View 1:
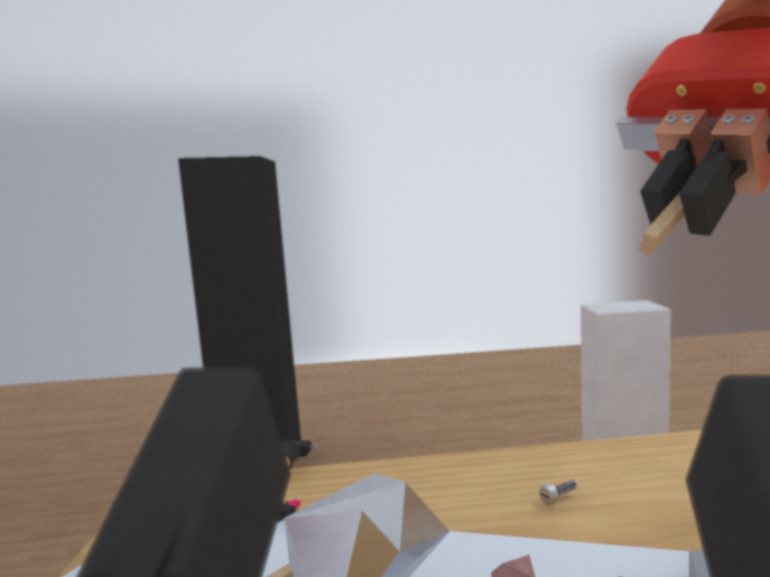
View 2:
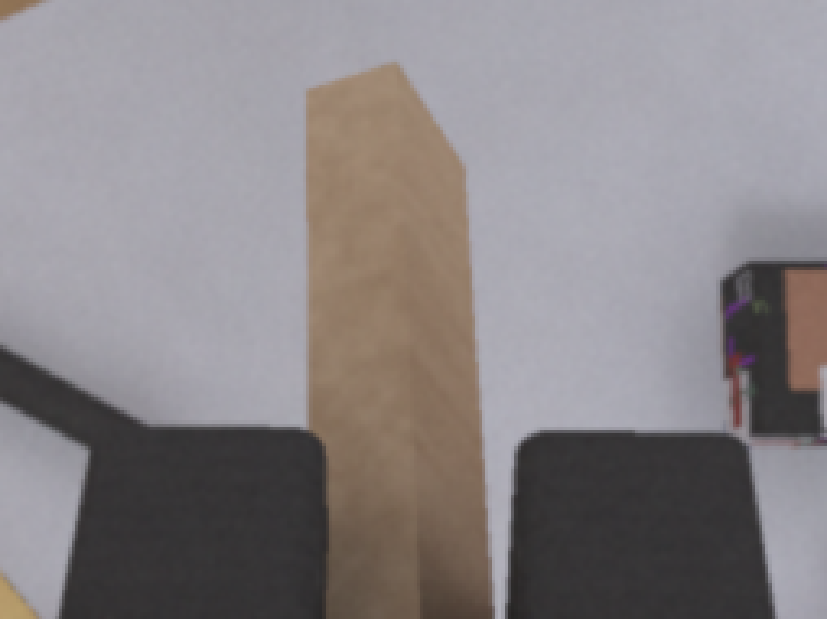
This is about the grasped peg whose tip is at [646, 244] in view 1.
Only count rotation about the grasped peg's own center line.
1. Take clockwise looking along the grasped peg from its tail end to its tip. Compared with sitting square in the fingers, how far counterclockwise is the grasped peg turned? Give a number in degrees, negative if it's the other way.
23
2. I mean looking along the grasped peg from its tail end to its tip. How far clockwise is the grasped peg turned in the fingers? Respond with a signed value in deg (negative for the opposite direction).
-23
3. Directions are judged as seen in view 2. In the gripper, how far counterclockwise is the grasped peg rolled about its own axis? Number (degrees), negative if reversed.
23
